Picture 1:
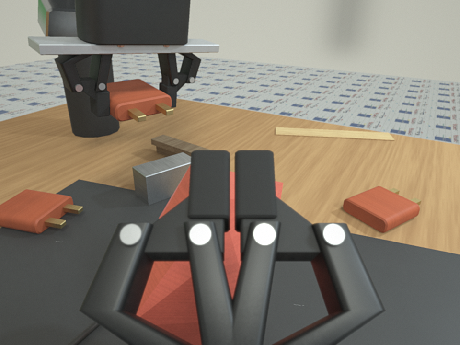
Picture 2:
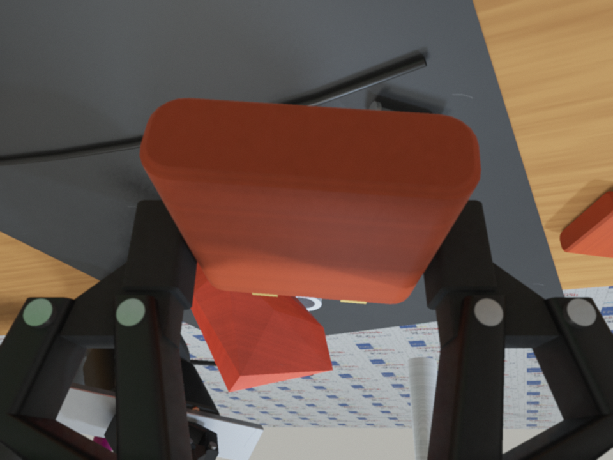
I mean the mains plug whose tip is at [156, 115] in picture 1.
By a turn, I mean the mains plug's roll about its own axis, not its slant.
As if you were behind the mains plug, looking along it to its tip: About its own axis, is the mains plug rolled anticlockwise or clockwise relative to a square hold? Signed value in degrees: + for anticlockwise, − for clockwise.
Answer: -5
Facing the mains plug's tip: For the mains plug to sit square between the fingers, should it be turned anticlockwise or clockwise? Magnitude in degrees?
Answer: Clockwise, 5°
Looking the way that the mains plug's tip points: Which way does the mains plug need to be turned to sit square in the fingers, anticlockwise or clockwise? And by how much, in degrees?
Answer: Anticlockwise, 5°
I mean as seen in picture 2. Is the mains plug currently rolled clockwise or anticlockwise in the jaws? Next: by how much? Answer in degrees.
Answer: Clockwise, 5°
